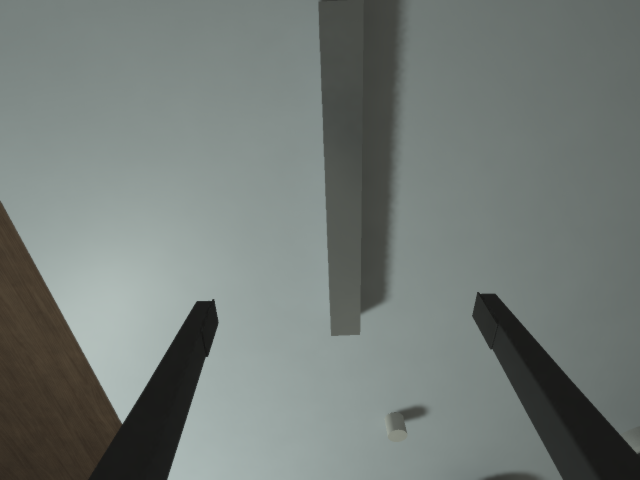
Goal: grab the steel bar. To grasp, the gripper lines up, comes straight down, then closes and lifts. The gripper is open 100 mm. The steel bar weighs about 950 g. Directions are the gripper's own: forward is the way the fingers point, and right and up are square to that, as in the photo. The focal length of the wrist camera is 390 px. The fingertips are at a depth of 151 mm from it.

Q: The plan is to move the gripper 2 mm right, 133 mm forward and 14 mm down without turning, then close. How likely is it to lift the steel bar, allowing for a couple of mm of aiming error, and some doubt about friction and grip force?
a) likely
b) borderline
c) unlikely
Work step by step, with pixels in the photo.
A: Open fingertips: (262, 204) and (405, 201)
Their height above the table: 7 mm
Way in: clear.
The fingers overlap it by 15 mm from their tips.
Width at the pads: 23 mm
Once gripped, the pads press on it head-on.
Weight: about 950 g
Center of mass: (342, 197), 6 mm horizontally from the middle of where it's gripped
The pads can hold that.
Answer: a

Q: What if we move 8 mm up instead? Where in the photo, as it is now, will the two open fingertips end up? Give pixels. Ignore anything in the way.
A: (213, 293) and (478, 287)

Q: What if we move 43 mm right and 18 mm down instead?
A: (329, 342) and (572, 335)

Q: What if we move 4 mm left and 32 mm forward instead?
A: (223, 266) and (441, 260)

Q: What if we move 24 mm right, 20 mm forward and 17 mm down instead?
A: (285, 310) and (505, 304)
